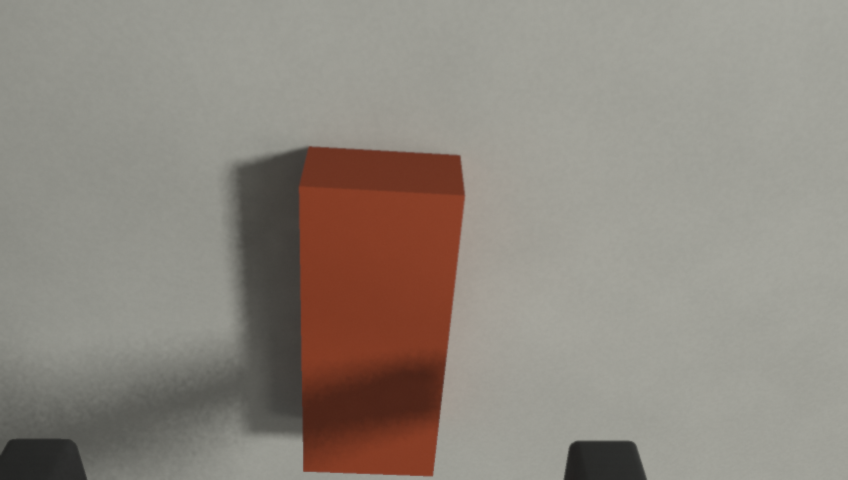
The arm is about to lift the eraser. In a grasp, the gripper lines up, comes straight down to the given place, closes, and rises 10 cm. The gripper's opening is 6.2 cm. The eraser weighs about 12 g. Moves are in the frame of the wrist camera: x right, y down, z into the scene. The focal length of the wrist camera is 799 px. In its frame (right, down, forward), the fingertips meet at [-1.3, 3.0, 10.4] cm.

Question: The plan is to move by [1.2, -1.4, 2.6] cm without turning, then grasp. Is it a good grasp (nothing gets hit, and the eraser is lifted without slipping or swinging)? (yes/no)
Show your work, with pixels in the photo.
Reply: Open fingertips: [229, 334] and [610, 337]
Their height above the table: 0.5 cm
Way in: clear.
The fingers overlap it by 0.7 cm from their tips.
Width at the pads: 2.2 cm
Once gripped, the pads press on it head-on.
Weight: about 12 g
Center of mass: [376, 324], 0.3 cm horizontally from the middle of where it's gripped
The pads can hold that.
Answer: yes

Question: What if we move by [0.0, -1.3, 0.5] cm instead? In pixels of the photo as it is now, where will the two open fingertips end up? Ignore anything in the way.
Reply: [102, 363] and [557, 365]

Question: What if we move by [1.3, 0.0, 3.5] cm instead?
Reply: [244, 412] and [601, 413]
